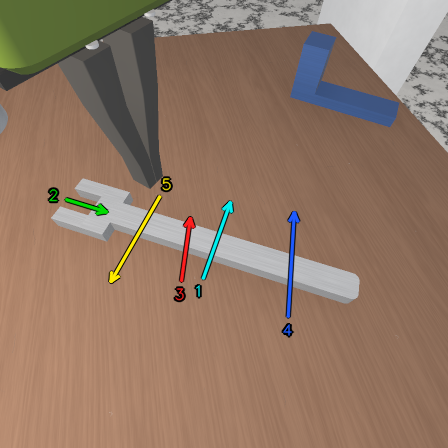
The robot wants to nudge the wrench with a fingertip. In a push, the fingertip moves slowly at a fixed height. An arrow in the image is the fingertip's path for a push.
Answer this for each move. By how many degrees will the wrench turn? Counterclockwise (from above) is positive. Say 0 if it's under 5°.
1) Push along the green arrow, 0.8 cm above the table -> 0
